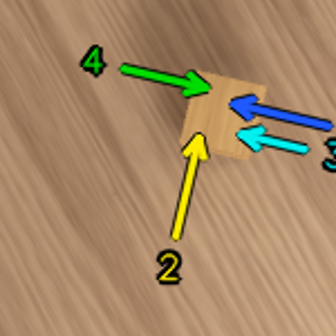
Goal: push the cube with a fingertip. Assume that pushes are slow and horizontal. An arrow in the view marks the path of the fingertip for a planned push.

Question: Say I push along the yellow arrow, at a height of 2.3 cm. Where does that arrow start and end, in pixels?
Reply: From [175, 236] to [199, 137]

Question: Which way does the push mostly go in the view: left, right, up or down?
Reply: up

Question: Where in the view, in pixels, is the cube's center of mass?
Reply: [222, 117]

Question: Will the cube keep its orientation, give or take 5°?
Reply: No.
